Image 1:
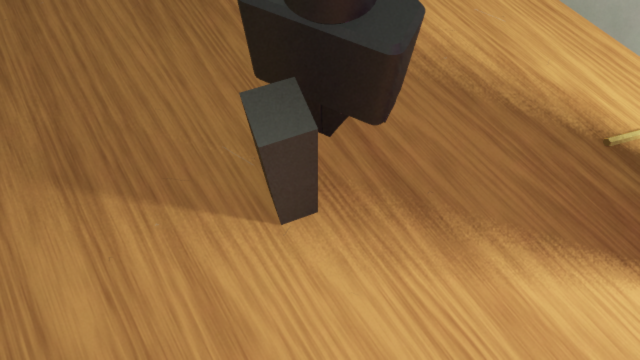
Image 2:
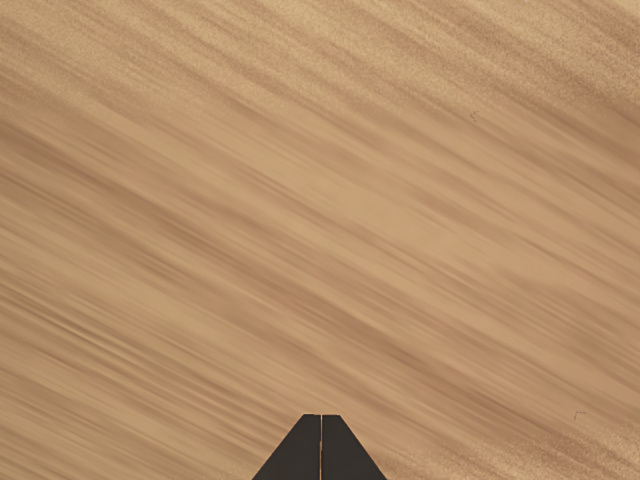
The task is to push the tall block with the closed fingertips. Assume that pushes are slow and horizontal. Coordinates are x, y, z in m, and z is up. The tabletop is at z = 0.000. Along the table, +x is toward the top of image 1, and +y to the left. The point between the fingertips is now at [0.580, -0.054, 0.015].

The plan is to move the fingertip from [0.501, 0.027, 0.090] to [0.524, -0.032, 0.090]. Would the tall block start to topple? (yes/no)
yes
